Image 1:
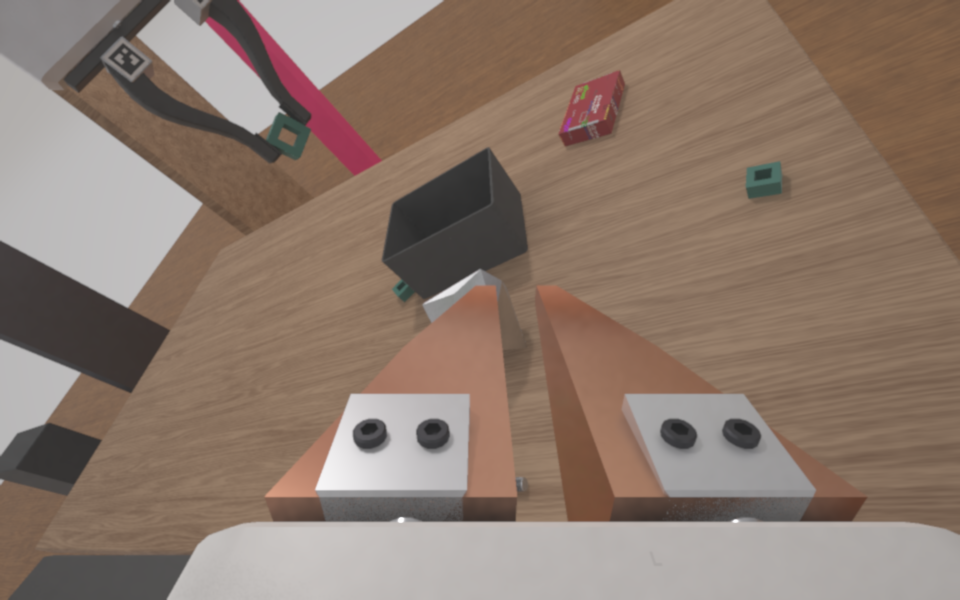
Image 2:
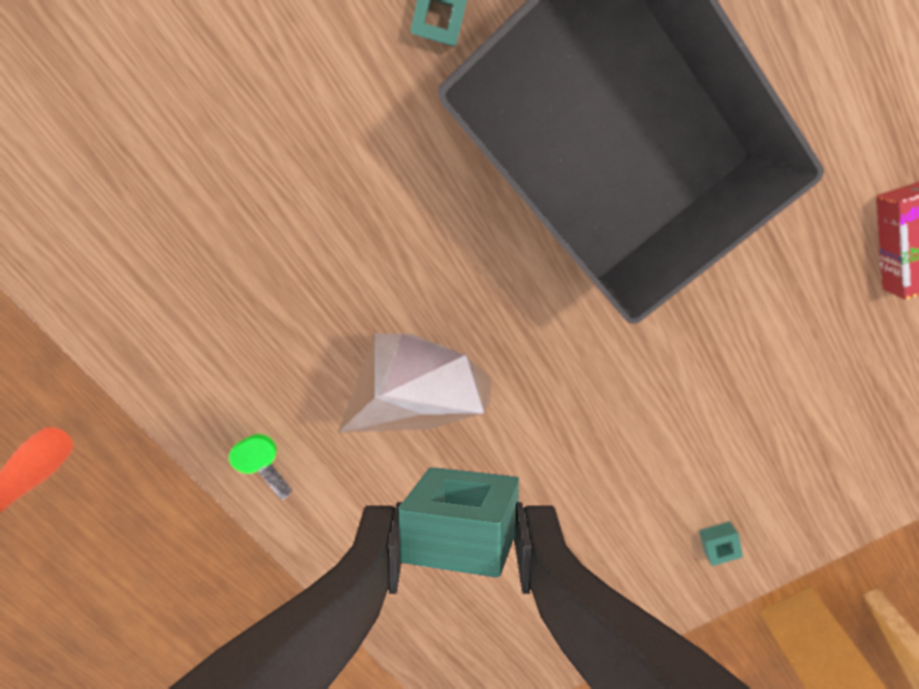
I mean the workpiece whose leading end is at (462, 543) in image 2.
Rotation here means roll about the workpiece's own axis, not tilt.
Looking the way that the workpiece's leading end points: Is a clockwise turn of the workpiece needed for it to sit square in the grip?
No
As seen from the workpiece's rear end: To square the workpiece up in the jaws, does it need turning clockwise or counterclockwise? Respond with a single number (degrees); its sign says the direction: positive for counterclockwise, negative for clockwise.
15
